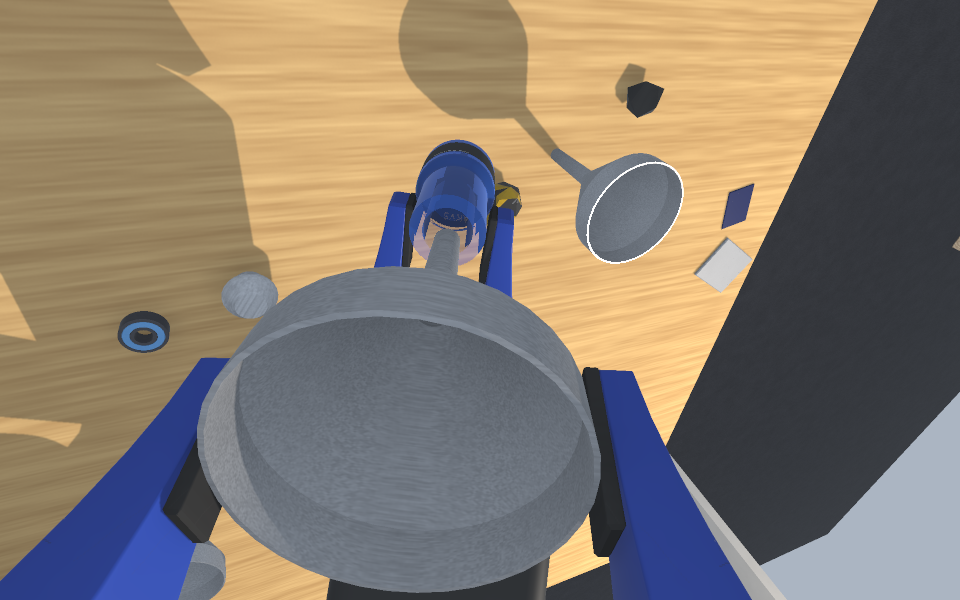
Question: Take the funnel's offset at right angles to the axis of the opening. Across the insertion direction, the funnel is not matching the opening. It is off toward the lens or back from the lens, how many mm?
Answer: Back from the lens, 2 mm.
